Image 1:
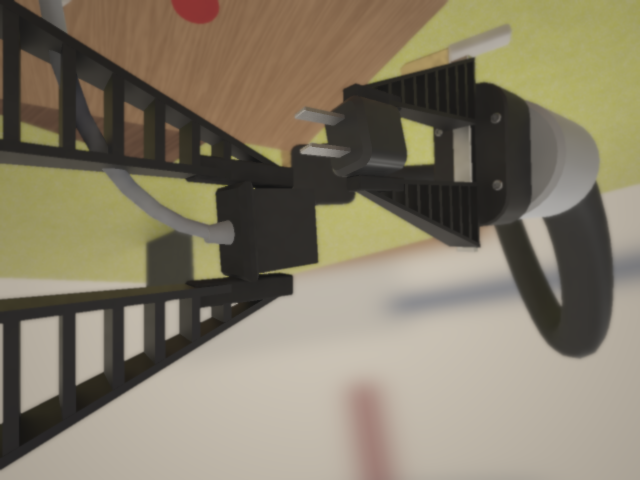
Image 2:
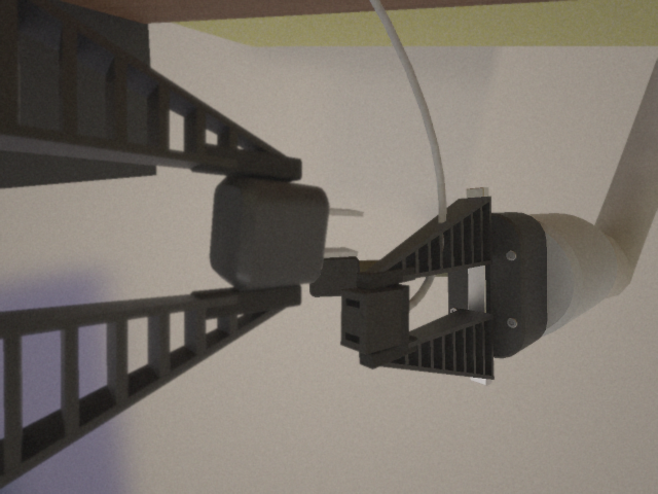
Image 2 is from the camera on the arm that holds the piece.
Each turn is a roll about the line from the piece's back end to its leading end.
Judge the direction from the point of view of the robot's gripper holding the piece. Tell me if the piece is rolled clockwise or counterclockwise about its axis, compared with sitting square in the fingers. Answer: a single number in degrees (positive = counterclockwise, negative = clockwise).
-11
